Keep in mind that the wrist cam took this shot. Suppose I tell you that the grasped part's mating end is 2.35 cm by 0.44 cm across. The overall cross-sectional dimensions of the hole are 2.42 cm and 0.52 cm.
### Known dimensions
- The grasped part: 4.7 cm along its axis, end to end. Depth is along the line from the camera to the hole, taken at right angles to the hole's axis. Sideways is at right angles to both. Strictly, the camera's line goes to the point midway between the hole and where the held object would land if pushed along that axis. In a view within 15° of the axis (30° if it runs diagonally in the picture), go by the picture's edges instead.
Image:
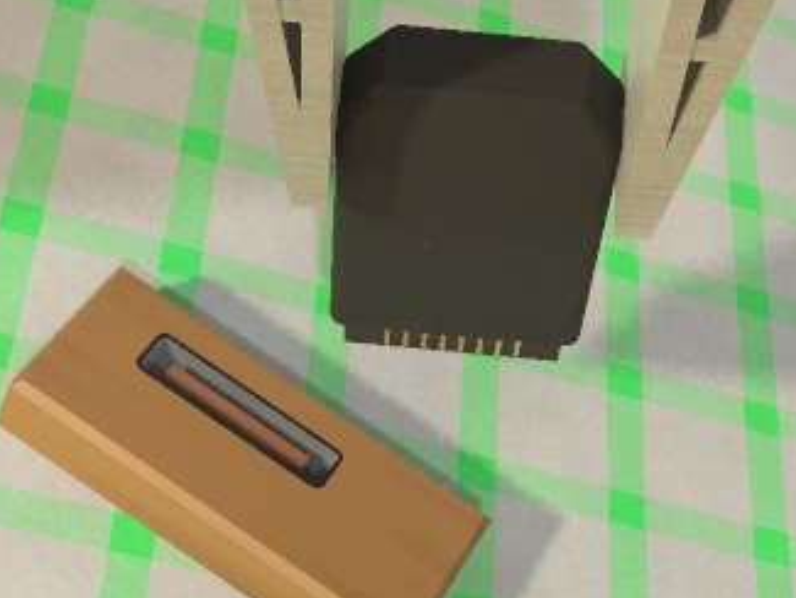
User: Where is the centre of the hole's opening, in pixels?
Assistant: (239, 409)
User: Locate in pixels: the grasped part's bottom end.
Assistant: (452, 335)
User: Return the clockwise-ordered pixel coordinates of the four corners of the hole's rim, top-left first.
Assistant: (164, 335), (339, 455), (317, 485), (139, 363)
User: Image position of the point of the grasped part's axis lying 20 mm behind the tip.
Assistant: (465, 231)
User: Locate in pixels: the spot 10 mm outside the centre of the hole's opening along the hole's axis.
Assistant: (265, 359)
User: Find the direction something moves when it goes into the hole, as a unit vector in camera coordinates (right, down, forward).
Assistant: [-0.36, 0.62, 0.70]
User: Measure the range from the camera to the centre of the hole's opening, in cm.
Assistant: 23.1 cm
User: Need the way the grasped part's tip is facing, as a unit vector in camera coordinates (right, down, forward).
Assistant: [-0.07, 0.58, 0.81]
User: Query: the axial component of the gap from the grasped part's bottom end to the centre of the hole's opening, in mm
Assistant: 18.5
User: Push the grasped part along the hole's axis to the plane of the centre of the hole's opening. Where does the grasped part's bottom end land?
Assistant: (395, 427)
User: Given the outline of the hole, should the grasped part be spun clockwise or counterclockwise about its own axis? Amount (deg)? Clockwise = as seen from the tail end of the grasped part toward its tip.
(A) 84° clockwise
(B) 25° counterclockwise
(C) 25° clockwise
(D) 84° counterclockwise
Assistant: C
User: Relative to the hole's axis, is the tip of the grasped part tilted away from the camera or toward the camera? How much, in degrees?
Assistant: 12° away
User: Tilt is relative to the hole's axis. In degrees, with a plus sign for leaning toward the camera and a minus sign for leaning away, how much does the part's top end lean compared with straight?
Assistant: +12°
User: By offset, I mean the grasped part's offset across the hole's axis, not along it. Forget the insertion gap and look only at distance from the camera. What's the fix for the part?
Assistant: Move it toward the camera.
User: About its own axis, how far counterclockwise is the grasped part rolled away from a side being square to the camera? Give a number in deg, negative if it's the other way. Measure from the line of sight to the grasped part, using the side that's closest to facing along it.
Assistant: 2
